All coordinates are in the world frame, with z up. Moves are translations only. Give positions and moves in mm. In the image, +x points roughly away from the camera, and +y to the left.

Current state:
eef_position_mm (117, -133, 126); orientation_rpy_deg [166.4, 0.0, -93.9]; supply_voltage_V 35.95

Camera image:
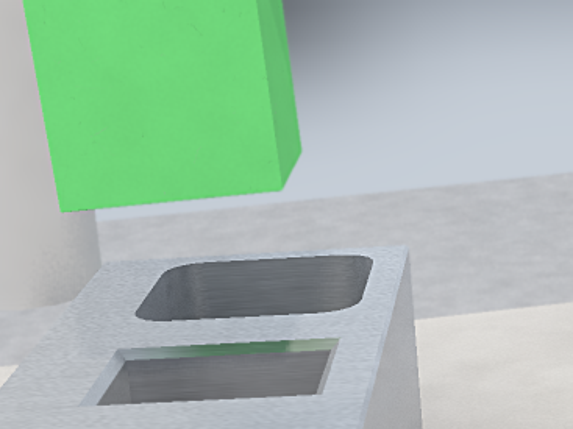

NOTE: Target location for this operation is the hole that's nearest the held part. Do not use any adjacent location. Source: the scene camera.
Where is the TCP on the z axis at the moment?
126 mm
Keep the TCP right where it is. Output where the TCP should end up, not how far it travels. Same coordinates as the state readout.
(117, -133, 126)
